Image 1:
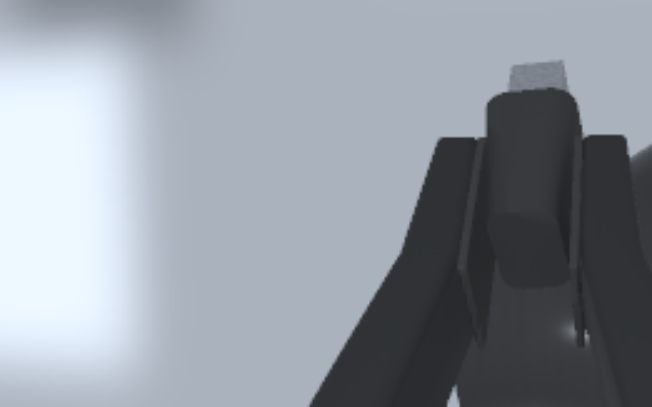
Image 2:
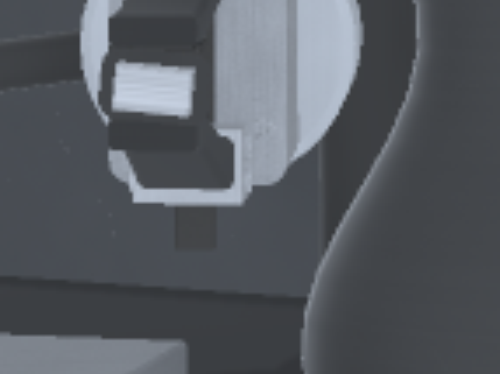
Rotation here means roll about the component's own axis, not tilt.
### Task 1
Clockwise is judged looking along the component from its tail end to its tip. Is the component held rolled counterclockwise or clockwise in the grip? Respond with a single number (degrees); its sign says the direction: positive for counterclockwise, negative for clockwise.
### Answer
6
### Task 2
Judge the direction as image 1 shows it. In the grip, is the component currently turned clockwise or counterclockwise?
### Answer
counterclockwise
